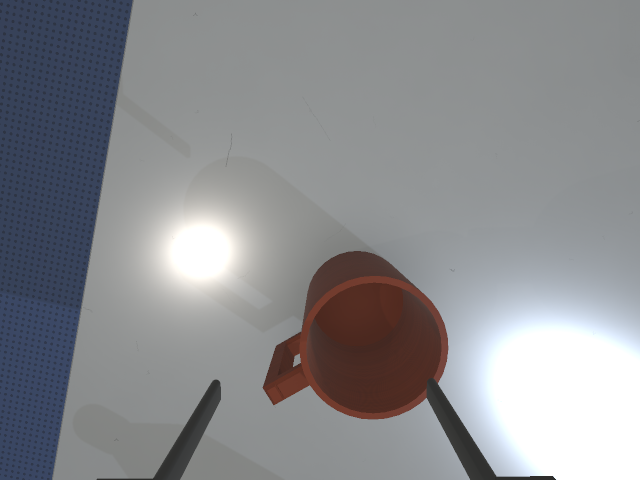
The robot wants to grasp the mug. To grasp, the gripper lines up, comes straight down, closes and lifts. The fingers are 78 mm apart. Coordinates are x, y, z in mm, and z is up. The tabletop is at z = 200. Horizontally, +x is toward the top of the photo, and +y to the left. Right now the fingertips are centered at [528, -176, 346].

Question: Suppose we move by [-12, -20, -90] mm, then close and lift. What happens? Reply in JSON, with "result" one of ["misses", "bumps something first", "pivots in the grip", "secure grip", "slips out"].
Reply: {"result": "bumps something first"}

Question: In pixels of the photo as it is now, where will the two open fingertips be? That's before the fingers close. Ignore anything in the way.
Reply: [291, 337] and [417, 336]

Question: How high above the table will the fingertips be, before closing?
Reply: 56 mm

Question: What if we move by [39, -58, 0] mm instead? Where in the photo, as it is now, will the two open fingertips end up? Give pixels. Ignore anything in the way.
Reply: [376, 289] and [587, 287]

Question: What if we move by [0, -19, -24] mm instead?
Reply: [277, 362] and [453, 361]

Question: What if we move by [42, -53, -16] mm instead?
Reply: [356, 272] and [546, 271]

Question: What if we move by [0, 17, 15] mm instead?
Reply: [159, 411] and [388, 410]

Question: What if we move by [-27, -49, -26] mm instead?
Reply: [344, 418] and [514, 417]

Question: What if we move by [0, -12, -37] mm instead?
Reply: [267, 352] and [430, 351]

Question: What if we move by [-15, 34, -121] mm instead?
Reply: [218, 325] and [329, 324]
